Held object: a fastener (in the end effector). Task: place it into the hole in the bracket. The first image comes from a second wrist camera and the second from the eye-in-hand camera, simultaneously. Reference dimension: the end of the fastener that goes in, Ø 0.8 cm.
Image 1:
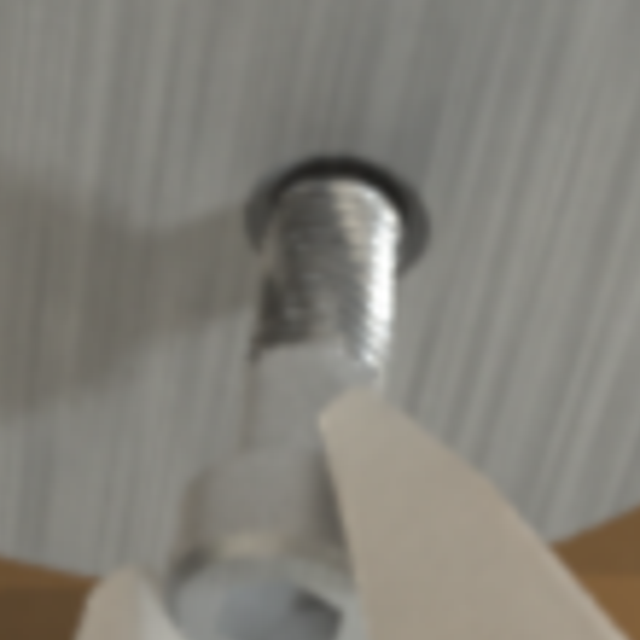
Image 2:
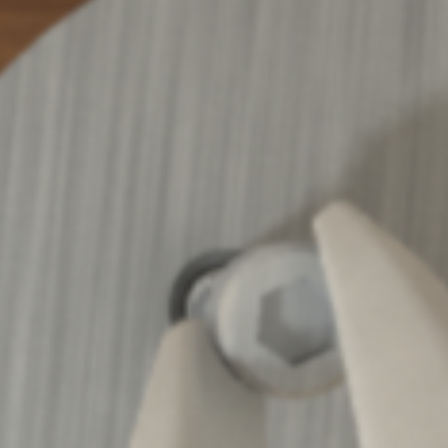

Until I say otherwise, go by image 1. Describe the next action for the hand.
It's lined up and straight, so slide it straight in.
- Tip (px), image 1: [335, 225]
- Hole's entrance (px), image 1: [336, 224]
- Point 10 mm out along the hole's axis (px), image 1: [320, 342]
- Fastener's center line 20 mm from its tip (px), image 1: [300, 473]
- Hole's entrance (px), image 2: [226, 307]
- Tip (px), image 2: [227, 308]
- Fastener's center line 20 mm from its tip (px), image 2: [270, 316]
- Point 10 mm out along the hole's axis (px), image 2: [246, 310]
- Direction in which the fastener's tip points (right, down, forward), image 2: [-0.15, 0.02, 0.99]
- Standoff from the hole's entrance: 0 mm
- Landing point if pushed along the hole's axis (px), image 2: [227, 308]
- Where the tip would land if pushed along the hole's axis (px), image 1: [335, 223]
